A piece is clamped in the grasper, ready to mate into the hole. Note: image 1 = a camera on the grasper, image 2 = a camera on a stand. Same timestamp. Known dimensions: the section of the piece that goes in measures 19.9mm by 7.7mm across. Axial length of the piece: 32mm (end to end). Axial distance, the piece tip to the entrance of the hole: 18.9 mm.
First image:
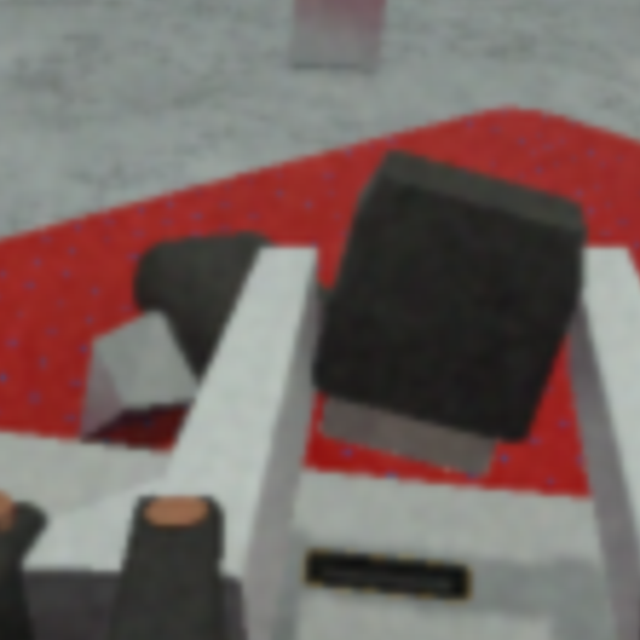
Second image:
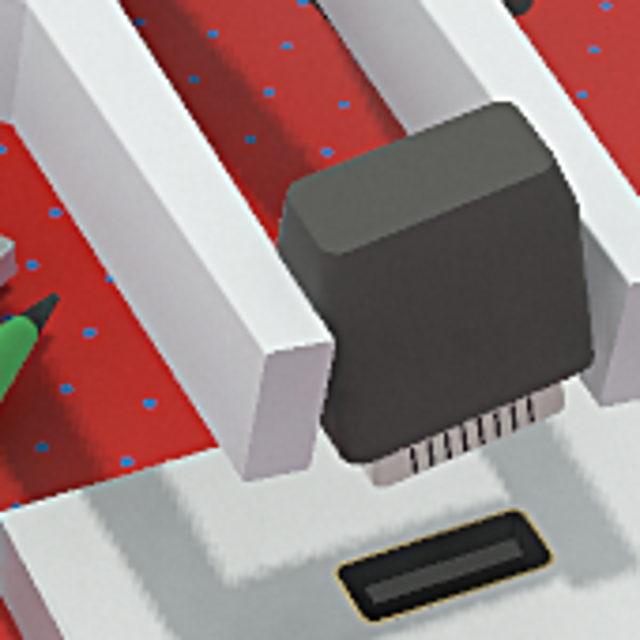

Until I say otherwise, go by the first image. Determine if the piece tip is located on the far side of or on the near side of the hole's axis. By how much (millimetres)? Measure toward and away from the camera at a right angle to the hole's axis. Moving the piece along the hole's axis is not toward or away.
0.1 mm to the far side
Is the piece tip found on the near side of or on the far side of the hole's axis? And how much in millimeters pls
0.1 mm to the far side
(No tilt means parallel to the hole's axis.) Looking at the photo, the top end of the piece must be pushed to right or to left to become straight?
left
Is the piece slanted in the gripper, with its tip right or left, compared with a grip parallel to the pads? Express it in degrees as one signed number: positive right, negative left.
-16
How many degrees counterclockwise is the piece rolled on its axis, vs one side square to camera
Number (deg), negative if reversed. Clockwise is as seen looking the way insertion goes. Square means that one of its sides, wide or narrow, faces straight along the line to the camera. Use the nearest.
7
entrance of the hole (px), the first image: [387, 575]
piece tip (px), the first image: [404, 441]
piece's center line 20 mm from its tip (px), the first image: [453, 290]
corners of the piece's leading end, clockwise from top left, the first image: [323, 404], [485, 446], [486, 479], [318, 436]
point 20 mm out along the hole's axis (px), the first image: [405, 433]
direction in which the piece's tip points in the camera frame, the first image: [-0.28, 0.88, 0.37]
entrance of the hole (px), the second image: [445, 565]
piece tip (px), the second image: [456, 424]
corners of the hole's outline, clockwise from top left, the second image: [332, 568], [519, 508], [556, 562], [367, 625]
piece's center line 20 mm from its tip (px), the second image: [435, 274]
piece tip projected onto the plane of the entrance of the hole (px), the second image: [445, 565]
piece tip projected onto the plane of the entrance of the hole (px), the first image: [387, 574]
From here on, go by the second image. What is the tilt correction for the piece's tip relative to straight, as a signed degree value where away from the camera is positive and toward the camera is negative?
-4°
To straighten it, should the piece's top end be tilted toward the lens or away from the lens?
Away from the lens, 4 degrees.
